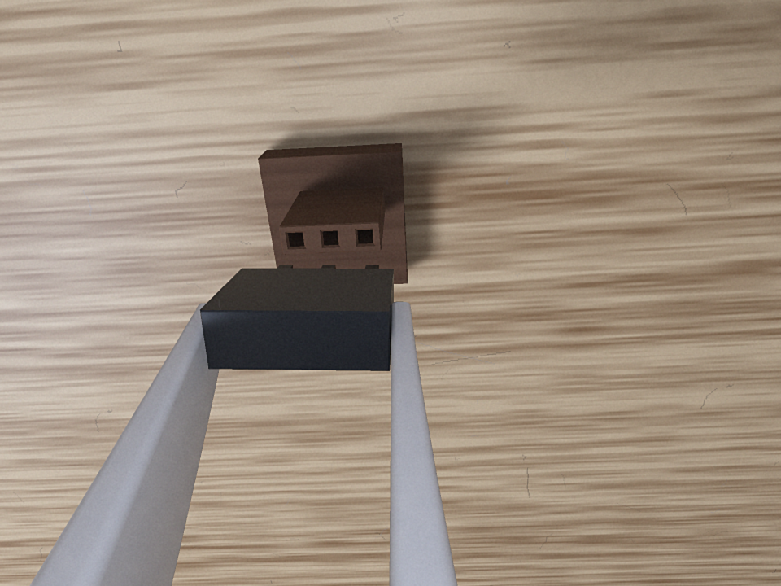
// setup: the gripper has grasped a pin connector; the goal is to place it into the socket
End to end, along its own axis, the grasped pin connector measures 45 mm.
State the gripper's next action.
Tilt the pin connector's back end 3° to the right and 7° further from the camera, pivoting on its tip. Twist it 2° anticlockwise, as seen from its back end. Move the pin connector 3 mm to the left and 6 mm further from the camera. Then slide it straight in.

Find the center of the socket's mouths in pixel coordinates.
(330, 238)

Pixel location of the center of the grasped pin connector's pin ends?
(329, 271)

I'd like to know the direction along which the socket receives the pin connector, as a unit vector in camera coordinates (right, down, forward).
[0.02, -0.47, 0.88]

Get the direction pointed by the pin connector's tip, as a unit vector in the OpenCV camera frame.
[0.04, -0.35, 0.94]

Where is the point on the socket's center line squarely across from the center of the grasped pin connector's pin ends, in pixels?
(314, 286)

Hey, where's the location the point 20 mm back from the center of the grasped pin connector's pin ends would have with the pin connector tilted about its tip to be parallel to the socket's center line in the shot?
(319, 306)

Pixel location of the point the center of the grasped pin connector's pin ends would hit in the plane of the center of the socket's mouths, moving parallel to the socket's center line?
(342, 225)
